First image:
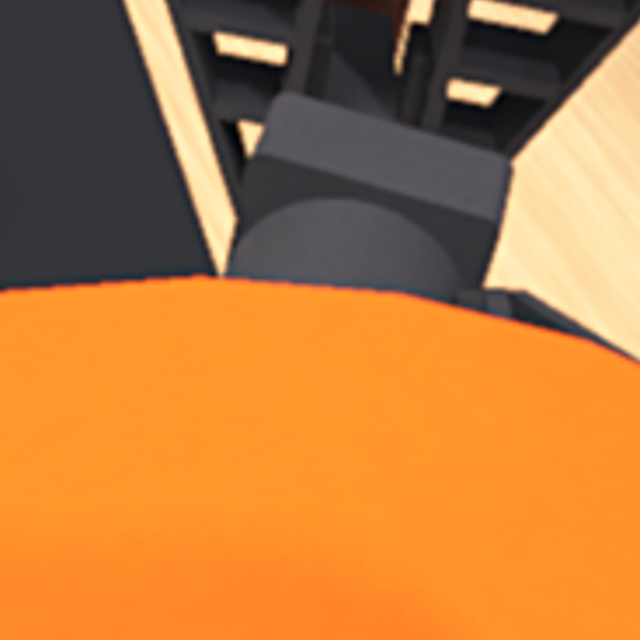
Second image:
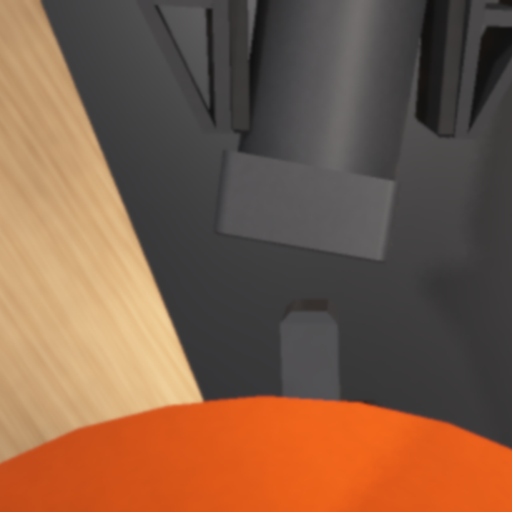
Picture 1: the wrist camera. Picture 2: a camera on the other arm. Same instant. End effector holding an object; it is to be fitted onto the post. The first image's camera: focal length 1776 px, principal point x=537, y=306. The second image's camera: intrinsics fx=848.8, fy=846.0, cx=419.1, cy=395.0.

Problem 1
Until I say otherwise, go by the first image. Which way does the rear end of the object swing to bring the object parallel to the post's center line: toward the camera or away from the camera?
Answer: Toward
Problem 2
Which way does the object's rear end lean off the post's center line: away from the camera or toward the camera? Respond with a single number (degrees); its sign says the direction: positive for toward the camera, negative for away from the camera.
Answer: -2
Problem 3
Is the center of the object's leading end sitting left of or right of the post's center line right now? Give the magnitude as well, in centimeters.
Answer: Right, 0.17 cm
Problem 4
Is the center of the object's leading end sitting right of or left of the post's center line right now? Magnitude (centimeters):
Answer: Right, 0.17 cm
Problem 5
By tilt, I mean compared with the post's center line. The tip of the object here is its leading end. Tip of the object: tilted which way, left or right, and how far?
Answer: 10° to the right
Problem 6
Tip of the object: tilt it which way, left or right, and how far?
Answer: 10° to the left
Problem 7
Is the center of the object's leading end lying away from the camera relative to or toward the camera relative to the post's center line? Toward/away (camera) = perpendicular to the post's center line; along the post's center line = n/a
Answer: Toward
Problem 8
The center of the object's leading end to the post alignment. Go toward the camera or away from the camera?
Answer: Away
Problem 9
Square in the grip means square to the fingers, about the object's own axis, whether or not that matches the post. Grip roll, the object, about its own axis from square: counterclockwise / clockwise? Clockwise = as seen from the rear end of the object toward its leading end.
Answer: Clockwise
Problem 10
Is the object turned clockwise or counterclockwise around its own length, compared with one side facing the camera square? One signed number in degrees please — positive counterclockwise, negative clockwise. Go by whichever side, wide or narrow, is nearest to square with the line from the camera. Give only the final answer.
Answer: 2
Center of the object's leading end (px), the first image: x=366, y=240
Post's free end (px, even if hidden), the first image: x=345, y=278
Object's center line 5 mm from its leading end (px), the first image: x=354, y=279
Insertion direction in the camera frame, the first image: [-0.07, -0.59, 0.80]
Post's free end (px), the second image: x=310, y=305
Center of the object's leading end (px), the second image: x=306, y=242
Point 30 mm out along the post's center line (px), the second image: x=304, y=57
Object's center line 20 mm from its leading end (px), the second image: x=333, y=60
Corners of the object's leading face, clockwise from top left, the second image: x=210, y=233, x=239, y=223, x=382, y=248, x=388, y=264
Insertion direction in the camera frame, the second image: [-0.01, 0.95, 0.30]
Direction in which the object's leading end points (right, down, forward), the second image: [-0.18, 0.96, 0.23]
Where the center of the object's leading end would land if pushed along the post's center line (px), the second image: x=308, y=322
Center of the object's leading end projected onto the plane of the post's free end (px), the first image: x=367, y=173
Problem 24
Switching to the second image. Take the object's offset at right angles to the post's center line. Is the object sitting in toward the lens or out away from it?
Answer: in
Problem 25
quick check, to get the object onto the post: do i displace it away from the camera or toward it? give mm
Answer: away from the camera, 10.5 mm
